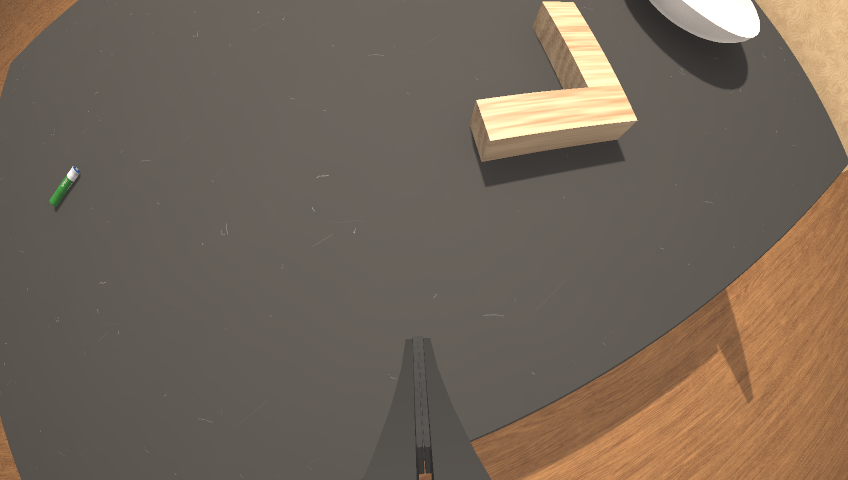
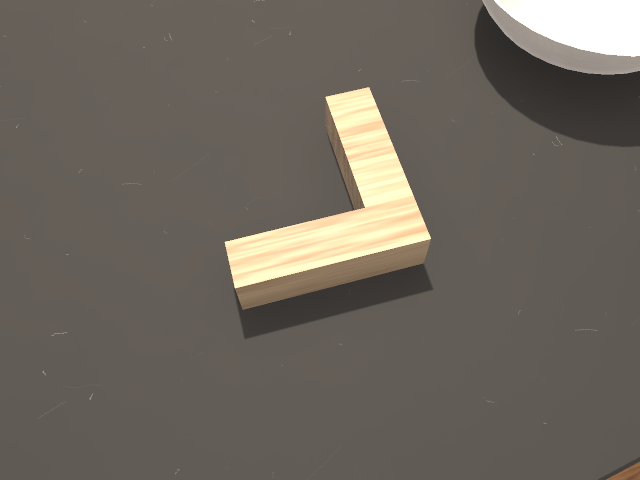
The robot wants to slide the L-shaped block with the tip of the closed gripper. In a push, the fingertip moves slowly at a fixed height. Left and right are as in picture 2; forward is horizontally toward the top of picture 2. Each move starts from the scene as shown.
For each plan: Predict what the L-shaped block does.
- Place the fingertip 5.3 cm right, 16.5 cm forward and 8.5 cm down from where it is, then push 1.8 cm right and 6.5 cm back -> It slides, and turns counterclockwise by about 40° (seen from above).
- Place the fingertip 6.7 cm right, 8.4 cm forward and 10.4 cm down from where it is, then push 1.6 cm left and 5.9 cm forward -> It slides, and turns clockwise by about 20° (seen from above).
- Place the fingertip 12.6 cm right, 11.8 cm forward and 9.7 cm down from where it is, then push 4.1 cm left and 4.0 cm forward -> It slides, and turns clockwise by about 20° (seen from above).
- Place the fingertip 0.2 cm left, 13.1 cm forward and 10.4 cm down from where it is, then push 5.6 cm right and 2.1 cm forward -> It slides along with almost no turn.
